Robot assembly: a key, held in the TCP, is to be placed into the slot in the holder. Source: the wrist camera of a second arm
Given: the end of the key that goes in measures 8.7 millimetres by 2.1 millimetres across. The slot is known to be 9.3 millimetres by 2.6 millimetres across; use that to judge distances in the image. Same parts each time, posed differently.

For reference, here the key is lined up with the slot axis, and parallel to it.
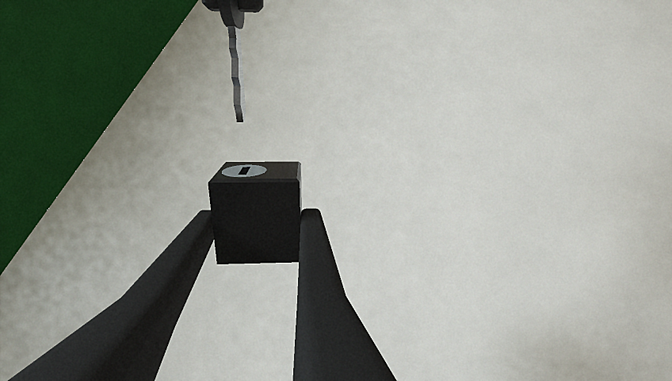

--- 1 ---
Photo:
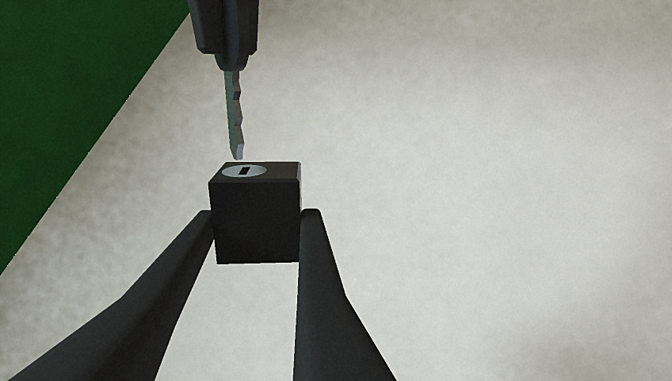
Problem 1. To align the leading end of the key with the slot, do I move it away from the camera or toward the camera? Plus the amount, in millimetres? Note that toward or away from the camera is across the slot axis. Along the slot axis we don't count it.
away, 1 mm
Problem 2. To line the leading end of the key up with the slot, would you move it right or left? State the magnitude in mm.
right, 2 mm
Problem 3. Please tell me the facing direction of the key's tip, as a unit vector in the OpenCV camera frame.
[-0.01, 0.95, 0.32]

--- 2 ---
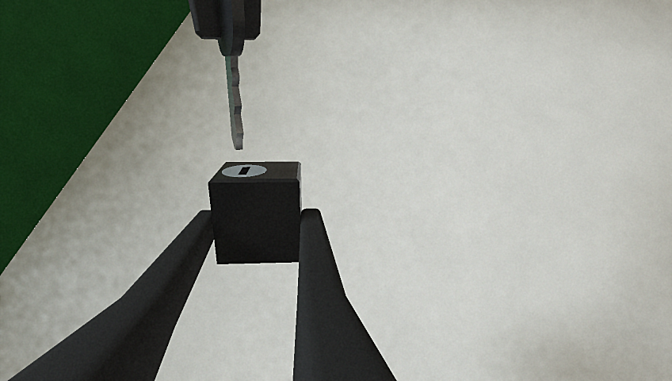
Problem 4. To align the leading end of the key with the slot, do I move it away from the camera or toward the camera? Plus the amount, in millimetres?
away, 4 mm
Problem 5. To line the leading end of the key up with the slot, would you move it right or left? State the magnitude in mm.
right, 1 mm
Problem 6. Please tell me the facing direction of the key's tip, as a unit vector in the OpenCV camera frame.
[-0.01, 0.94, 0.33]

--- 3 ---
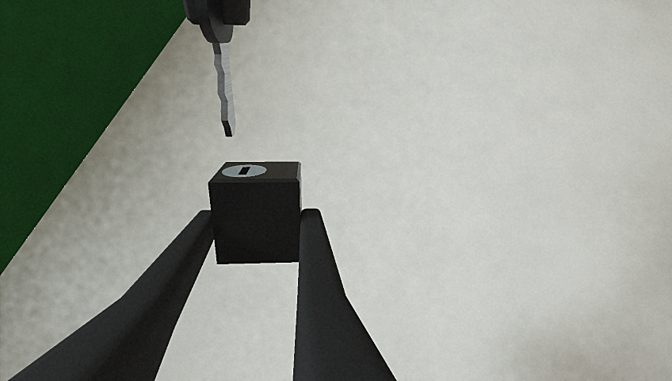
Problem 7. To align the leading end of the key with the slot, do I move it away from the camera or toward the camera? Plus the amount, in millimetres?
away, 1 mm
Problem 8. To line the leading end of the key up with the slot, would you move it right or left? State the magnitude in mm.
right, 4 mm
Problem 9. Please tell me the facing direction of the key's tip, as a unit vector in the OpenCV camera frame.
[-0.01, 0.92, 0.39]

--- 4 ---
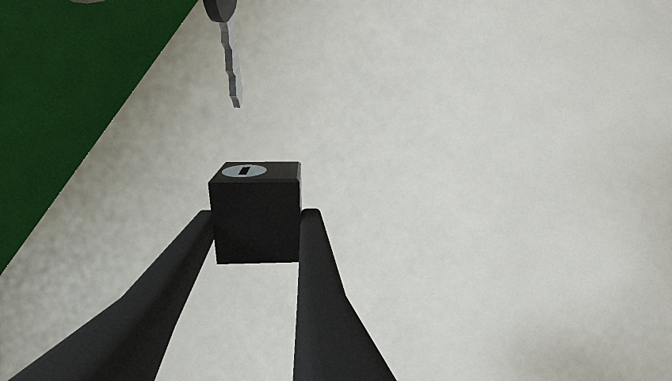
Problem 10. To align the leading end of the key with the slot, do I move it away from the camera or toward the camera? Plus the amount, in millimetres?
toward, 4 mm
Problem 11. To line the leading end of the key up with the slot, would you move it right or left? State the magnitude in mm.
right, 1 mm
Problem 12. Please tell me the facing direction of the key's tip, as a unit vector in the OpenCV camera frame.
[-0.07, 0.72, 0.69]

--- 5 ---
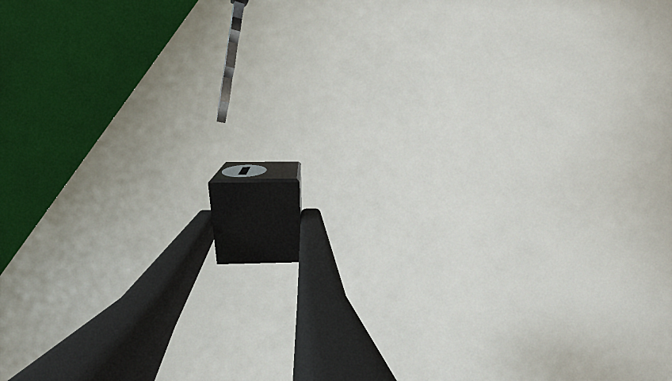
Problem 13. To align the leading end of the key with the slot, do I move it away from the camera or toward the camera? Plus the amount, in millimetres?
away, 24 mm
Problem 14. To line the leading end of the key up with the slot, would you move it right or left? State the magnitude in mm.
right, 5 mm
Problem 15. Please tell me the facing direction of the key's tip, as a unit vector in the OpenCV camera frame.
[-0.25, 0.92, 0.31]

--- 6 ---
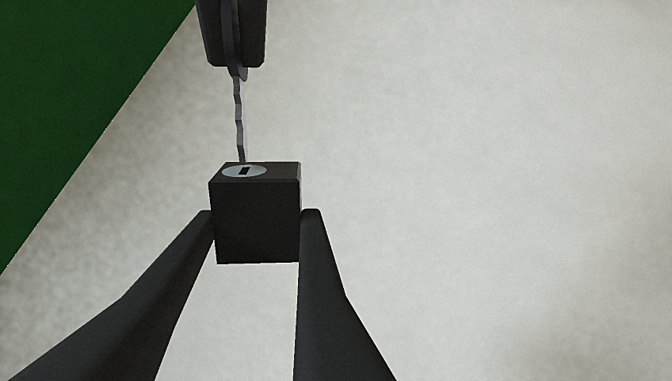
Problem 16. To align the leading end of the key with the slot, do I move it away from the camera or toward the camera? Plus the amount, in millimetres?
toward, 2 mm
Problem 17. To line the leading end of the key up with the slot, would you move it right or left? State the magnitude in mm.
0 mm
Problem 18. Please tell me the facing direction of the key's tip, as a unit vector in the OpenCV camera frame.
[0.04, 1.00, 0.08]

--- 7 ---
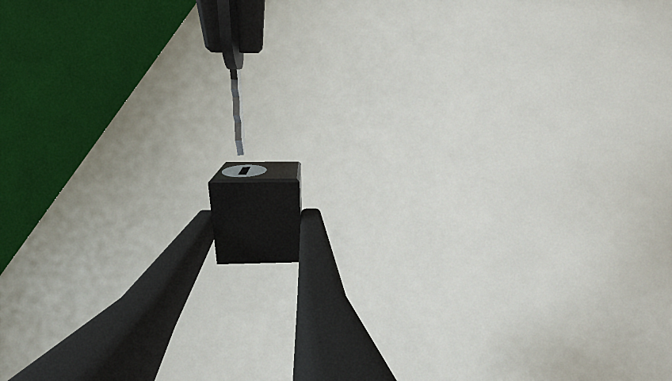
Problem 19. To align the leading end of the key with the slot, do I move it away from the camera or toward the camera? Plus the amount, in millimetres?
toward, 4 mm
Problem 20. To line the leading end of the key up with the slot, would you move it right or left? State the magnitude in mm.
right, 1 mm
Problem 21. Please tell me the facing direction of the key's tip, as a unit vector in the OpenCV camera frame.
[-0.02, 0.94, 0.34]
